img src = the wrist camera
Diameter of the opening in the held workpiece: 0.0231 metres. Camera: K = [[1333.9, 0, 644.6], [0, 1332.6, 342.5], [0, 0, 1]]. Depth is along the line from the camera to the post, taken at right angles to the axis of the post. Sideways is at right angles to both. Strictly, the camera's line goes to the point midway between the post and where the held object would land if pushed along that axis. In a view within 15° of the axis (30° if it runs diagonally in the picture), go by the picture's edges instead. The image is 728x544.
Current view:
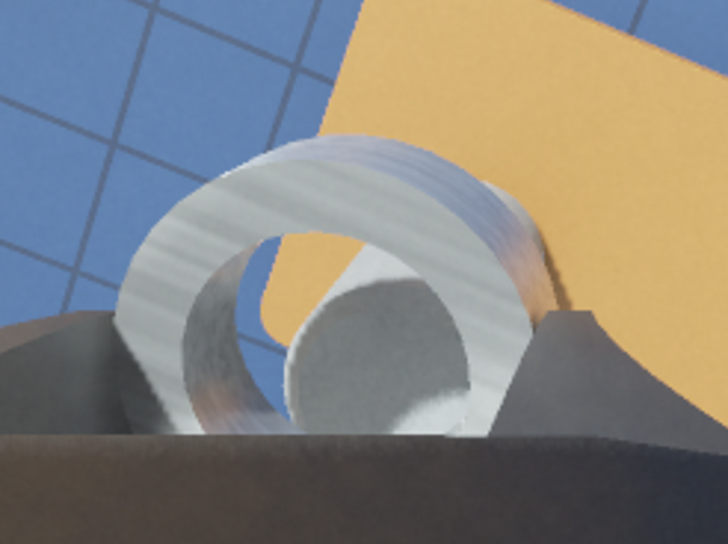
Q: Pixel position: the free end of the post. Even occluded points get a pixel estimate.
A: [391, 397]
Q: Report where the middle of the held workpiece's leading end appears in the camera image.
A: [365, 330]
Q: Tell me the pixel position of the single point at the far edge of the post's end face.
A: [349, 470]
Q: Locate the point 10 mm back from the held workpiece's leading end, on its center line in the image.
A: [331, 368]
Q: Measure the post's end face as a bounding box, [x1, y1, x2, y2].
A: [298, 309, 483, 482]
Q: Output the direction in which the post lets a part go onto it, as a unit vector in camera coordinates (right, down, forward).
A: [0.01, -0.33, 0.94]
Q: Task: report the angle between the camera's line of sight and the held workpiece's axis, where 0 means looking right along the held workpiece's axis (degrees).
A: 24°
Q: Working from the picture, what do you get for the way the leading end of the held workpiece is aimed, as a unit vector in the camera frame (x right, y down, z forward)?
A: [0.08, -0.31, 0.95]
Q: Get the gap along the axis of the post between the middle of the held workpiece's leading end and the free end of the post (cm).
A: 1.46 cm
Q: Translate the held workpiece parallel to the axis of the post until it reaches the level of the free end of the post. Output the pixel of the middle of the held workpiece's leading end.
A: [396, 282]
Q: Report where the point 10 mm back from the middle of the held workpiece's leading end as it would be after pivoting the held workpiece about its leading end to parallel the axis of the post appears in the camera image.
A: [339, 370]
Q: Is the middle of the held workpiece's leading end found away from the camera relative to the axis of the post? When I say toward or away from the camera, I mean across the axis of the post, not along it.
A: no
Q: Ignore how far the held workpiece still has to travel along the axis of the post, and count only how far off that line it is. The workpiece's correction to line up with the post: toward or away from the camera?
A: Away
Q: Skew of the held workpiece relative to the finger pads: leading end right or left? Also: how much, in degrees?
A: right, 4°
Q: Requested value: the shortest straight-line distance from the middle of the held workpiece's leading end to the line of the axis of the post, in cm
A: 1.22 cm
